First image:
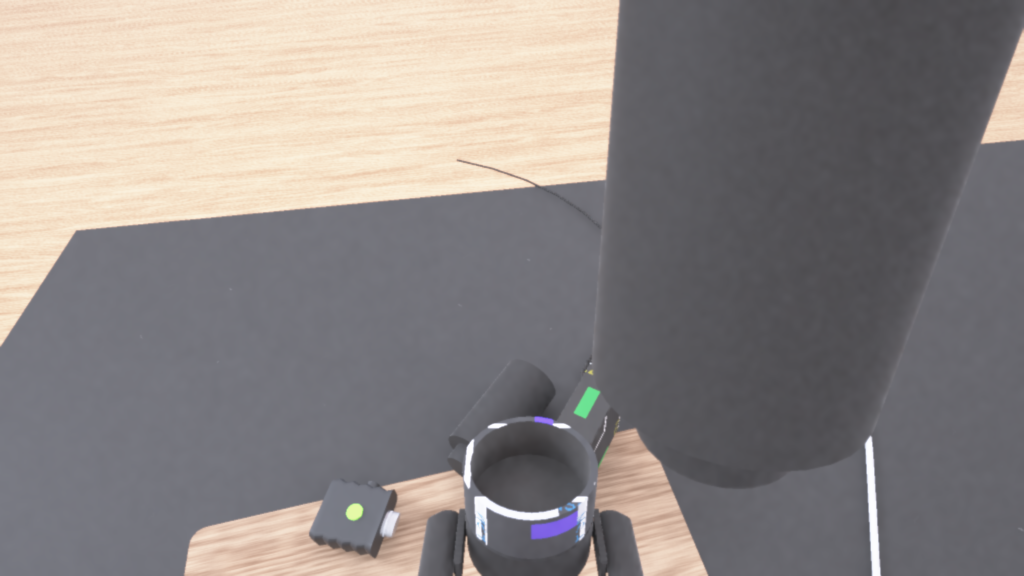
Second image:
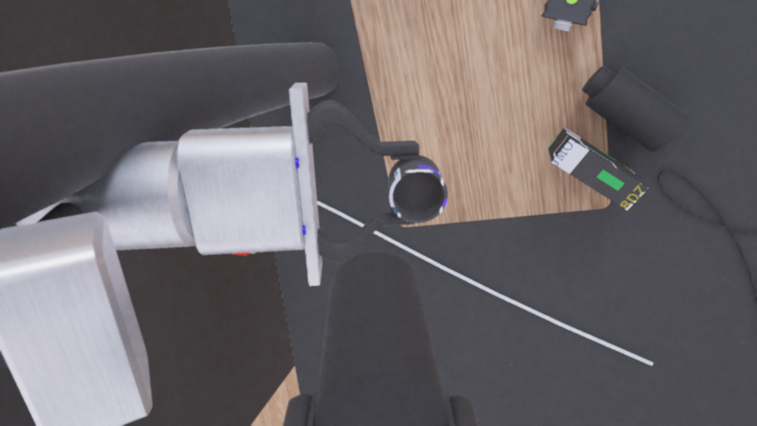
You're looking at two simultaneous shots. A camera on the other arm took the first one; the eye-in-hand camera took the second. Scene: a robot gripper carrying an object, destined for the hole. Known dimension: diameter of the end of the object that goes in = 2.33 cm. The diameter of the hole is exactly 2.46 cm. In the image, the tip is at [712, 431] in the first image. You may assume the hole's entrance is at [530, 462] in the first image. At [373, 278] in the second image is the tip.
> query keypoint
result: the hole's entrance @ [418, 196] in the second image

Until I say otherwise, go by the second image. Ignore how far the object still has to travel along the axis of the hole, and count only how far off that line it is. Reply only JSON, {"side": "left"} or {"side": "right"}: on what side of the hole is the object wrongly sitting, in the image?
{"side": "left"}
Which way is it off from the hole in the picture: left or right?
Left
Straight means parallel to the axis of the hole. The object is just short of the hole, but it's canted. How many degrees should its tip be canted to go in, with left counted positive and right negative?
-2°
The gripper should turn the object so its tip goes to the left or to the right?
So the tip goes to the right.
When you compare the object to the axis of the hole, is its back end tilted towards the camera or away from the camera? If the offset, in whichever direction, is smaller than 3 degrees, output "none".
none
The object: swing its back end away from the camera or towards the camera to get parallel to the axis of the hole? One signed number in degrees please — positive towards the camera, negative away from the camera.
0
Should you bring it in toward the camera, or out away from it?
In toward the camera
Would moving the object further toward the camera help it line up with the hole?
Yes
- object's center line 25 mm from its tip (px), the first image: [744, 277]
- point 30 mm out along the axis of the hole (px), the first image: [532, 341]
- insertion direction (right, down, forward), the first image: [0.00, 0.87, 0.49]
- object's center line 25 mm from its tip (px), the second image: [375, 313]
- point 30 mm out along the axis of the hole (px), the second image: [425, 223]
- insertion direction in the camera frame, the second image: [-0.01, -0.40, 0.92]
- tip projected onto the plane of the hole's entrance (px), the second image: [374, 246]
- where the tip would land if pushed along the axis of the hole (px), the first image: [684, 558]
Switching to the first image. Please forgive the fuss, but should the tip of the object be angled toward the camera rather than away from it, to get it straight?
No
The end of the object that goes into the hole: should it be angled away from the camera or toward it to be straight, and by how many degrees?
Away from the camera, 2°
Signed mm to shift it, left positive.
29.8 mm
